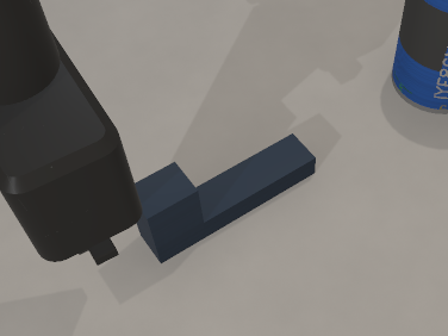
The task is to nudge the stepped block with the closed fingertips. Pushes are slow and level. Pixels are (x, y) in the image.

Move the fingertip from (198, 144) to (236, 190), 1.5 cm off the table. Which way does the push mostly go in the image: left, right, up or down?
down

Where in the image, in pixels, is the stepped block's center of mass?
(207, 199)

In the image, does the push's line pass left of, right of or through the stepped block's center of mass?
Right of it

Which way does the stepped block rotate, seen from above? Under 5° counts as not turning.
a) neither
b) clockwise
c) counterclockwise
b
